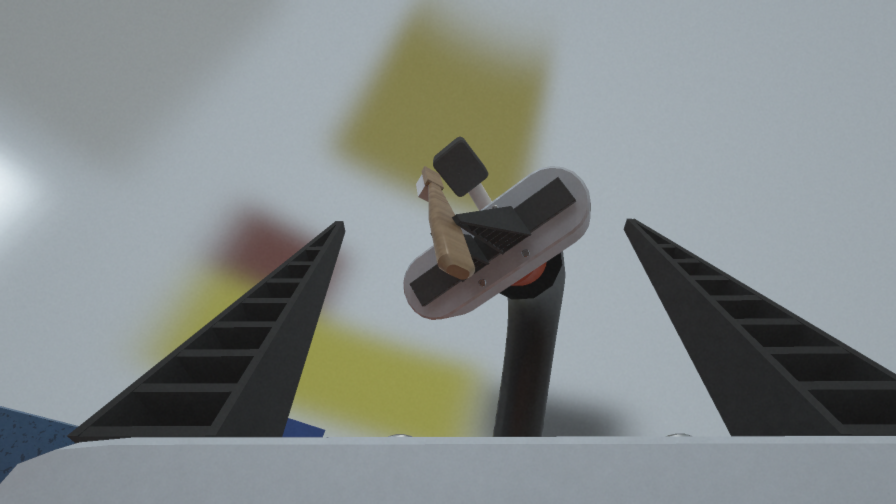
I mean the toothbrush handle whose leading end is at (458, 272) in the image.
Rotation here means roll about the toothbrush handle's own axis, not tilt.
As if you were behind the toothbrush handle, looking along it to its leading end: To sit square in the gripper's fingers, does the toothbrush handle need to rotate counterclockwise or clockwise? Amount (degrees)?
Counterclockwise, 20°

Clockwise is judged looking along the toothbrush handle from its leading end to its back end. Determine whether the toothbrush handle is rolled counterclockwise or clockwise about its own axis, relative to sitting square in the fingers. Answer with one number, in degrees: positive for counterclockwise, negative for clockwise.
20

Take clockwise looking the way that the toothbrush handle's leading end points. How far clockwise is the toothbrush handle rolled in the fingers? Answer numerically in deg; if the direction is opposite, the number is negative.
20

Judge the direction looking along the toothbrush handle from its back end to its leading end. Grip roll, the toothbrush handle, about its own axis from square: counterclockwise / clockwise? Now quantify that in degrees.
Clockwise, 20°
